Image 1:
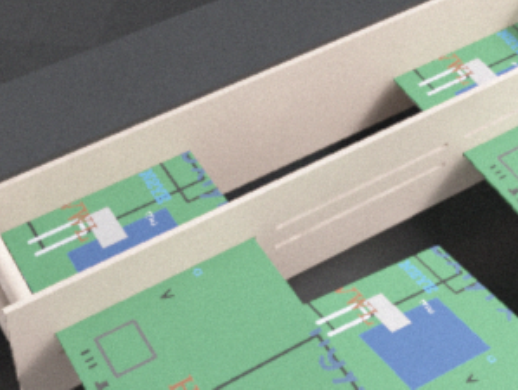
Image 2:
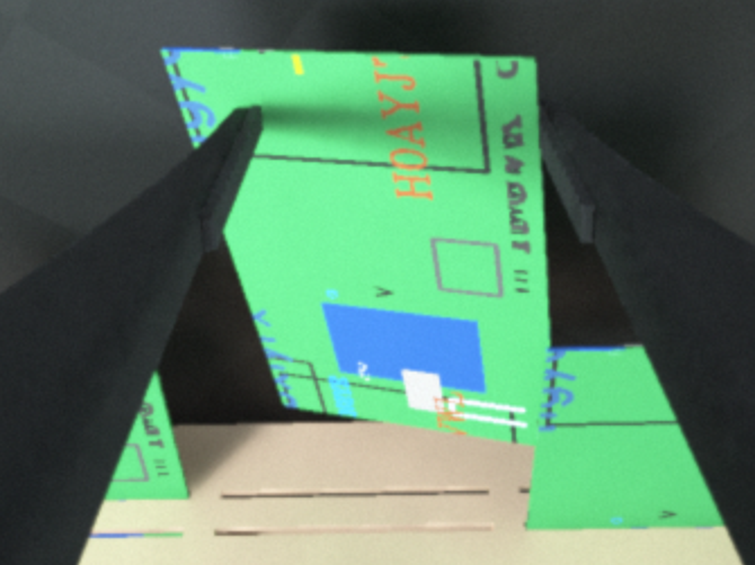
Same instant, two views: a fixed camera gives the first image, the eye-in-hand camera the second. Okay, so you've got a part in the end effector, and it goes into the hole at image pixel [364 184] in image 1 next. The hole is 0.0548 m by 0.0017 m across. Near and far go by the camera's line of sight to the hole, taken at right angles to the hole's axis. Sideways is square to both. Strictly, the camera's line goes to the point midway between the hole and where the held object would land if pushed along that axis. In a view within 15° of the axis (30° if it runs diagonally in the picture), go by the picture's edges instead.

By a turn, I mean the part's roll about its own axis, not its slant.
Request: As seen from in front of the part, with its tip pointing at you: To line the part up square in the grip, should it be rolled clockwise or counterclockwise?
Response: Clockwise
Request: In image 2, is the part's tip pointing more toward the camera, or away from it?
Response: Away
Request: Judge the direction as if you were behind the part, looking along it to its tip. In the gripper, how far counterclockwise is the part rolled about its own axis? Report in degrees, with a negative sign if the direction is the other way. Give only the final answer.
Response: -16
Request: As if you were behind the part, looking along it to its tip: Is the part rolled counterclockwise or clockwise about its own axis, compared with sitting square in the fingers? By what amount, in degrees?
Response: Clockwise, 16°
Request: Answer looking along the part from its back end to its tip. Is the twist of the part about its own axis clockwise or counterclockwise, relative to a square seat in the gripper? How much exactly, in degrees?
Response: Clockwise, 16°
